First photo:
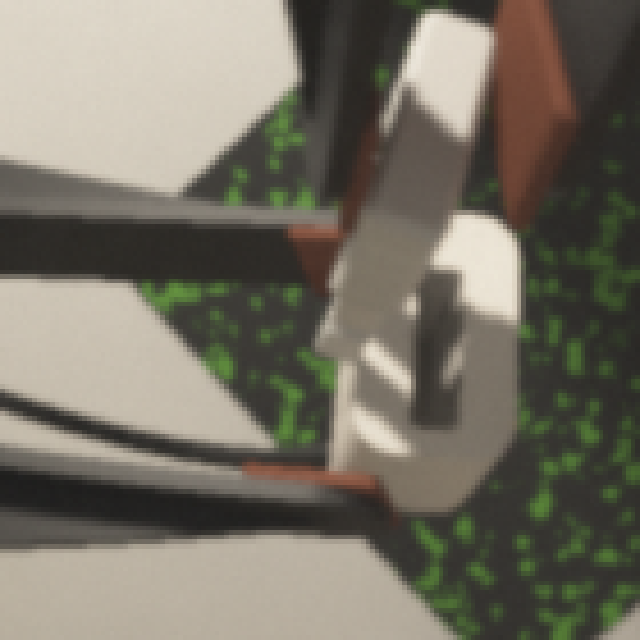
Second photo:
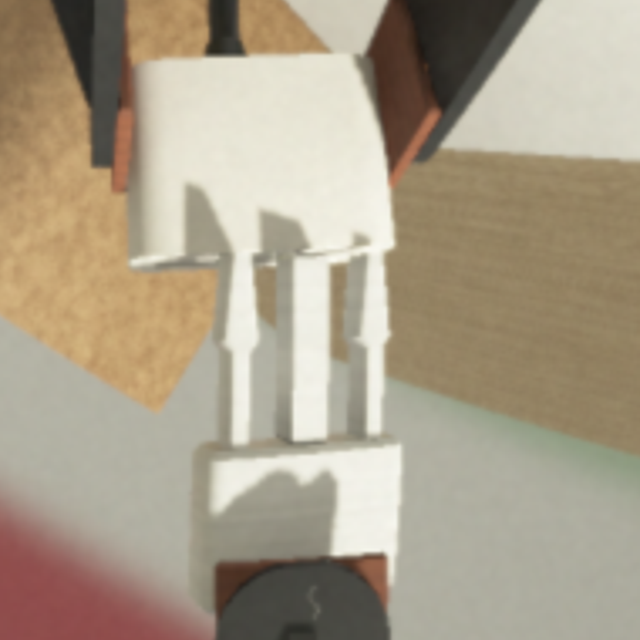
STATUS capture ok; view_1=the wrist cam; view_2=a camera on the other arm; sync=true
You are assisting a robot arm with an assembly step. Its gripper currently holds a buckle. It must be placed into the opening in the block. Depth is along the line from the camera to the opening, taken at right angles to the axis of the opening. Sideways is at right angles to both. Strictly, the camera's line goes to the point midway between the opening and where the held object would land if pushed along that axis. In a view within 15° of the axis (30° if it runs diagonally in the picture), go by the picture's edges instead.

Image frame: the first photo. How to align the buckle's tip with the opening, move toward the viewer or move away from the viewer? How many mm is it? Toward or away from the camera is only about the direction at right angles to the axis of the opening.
Toward, 3.0 mm
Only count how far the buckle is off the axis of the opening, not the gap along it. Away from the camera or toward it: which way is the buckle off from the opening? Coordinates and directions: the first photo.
away
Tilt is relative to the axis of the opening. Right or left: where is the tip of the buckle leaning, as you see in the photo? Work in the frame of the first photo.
left
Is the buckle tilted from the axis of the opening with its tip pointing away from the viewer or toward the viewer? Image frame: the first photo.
Away
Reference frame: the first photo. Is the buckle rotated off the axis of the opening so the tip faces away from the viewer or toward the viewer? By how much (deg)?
Away, 2 degrees
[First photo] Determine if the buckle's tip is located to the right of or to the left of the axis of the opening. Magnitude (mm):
Left, 13.0 mm
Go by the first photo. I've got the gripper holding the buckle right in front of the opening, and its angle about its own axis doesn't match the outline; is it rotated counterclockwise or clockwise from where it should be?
It's rotated 12° clockwise from where it should be.
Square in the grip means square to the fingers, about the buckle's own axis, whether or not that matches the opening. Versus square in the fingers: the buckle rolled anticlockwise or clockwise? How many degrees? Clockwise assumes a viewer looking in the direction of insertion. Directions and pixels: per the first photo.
Clockwise, 21 degrees
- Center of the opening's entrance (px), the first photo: [438, 345]
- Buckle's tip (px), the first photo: [357, 291]
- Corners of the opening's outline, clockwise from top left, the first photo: [418, 264], [464, 269], [458, 432], [408, 427]
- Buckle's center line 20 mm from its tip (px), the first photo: [387, 226]
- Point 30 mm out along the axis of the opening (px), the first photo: [489, 239]
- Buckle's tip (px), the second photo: [302, 254]
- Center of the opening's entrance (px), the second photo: [240, 261]
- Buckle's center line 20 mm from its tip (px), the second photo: [300, 409]
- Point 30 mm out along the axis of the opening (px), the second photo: [248, 471]
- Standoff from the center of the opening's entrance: 0.7 mm
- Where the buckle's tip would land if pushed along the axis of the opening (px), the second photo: [301, 248]
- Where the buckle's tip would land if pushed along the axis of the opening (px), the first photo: [356, 293]
